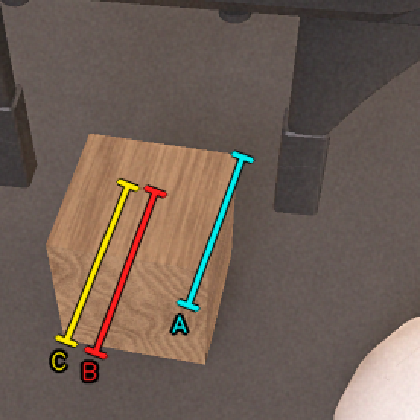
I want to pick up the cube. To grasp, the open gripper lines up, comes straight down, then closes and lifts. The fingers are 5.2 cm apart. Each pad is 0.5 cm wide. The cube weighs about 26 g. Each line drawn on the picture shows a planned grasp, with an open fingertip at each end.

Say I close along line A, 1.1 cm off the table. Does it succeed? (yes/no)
no
